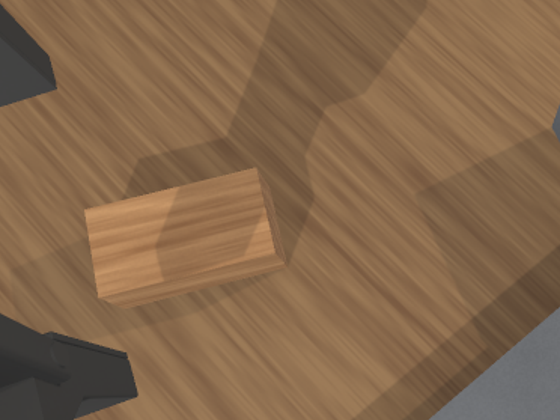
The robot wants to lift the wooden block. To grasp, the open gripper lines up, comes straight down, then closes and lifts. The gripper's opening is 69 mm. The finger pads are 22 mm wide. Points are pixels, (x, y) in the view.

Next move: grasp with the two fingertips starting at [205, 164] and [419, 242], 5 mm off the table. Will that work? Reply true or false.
false
